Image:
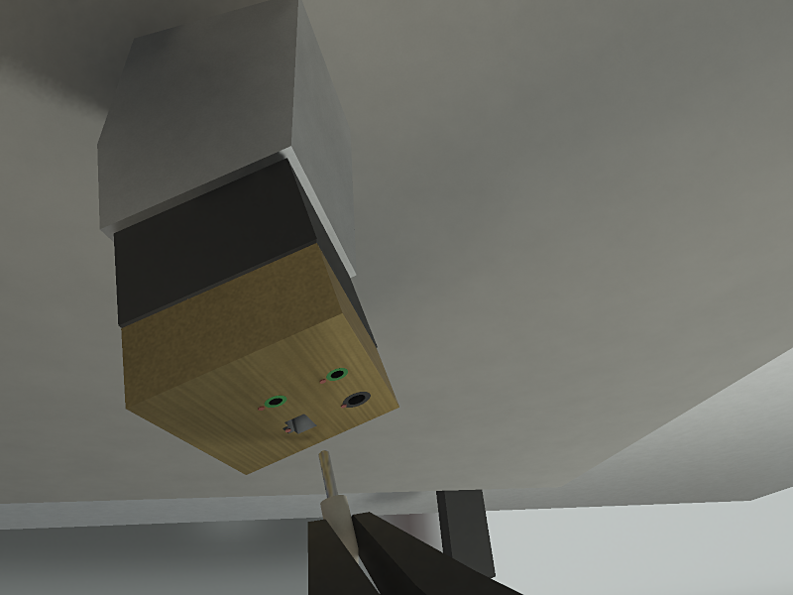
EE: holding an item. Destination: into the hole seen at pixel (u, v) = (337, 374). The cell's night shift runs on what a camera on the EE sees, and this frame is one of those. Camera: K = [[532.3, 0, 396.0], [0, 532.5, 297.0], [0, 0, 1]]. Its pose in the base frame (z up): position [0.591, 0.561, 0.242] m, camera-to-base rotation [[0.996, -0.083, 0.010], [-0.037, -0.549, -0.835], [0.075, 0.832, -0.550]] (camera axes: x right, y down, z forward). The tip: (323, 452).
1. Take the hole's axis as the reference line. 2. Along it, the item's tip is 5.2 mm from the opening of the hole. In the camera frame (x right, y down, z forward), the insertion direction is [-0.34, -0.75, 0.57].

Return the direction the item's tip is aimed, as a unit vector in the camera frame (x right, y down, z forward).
[-0.27, -0.75, 0.60]
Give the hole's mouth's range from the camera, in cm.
16.8 cm
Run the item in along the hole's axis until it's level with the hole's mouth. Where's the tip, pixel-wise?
(319, 439)
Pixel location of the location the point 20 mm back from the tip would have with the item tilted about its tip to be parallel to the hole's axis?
(338, 505)
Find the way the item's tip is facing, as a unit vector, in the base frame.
[-0.20, -0.07, -0.98]
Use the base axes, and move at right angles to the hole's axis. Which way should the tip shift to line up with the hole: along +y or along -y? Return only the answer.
+y
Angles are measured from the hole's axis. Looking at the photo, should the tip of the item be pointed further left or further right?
It should be pointed further left.
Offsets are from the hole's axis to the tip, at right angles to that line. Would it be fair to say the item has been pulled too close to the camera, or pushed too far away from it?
pushed
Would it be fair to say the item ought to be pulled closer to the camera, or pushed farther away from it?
pulled
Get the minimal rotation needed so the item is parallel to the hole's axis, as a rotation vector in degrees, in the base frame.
[1, 4, -1]
